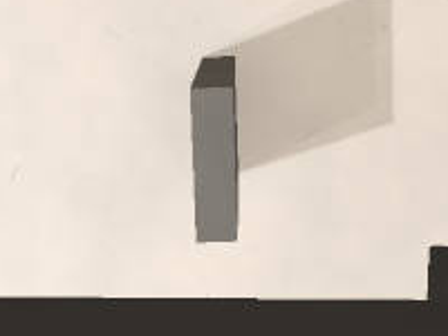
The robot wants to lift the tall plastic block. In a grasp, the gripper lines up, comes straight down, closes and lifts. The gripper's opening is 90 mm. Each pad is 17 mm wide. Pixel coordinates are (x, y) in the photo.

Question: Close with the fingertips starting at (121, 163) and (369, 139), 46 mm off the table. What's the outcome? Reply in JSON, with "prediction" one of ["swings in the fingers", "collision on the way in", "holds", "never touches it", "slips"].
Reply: {"prediction": "holds"}
